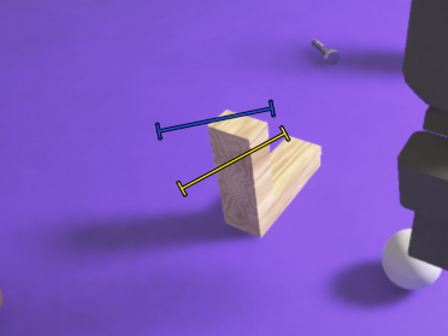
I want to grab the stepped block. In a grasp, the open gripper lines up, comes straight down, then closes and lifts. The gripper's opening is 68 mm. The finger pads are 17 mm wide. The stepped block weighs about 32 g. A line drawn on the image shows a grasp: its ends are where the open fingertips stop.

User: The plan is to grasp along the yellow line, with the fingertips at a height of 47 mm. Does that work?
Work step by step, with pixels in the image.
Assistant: Open fingertips: (181, 188) and (284, 133)
Way in: clear.
The fingers overlap it by 24 mm from their tips.
Width at the pads: 21 mm
Once gripped, the pads press on it head-on.
Weight: about 32 g
Center of mass: (263, 176), 18 mm horizontally from the middle of where it's gripped
The pads can hold that.
Answer: Yes
